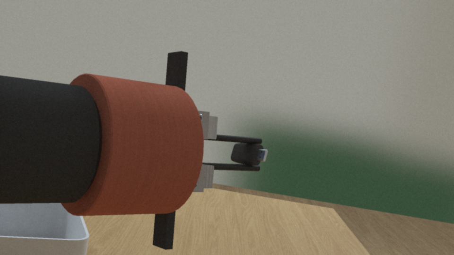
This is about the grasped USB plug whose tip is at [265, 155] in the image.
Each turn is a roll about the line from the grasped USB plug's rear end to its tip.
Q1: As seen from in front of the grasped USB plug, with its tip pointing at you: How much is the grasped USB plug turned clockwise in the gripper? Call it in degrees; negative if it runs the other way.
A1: +16

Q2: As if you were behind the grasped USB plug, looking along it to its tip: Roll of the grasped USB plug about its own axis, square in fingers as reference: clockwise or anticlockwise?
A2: Anticlockwise

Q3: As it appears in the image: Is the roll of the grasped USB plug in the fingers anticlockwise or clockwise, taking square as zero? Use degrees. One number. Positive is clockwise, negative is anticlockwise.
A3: +16
